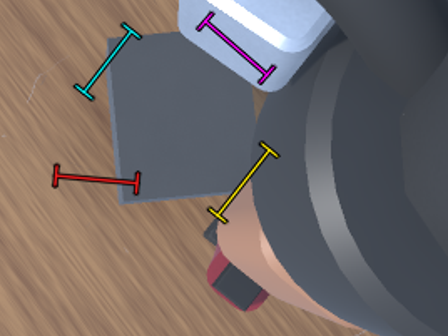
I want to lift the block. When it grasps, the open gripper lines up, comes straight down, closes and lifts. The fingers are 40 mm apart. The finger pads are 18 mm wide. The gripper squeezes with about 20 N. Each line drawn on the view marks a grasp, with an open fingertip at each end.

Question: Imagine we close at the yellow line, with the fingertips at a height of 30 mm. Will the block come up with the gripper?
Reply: No
